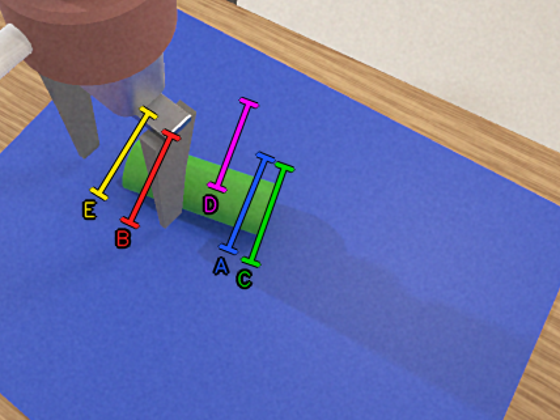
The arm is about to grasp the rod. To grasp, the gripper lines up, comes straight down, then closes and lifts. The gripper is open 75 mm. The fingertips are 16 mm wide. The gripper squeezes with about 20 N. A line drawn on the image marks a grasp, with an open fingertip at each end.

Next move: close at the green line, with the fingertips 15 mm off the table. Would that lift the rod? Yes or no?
Yes
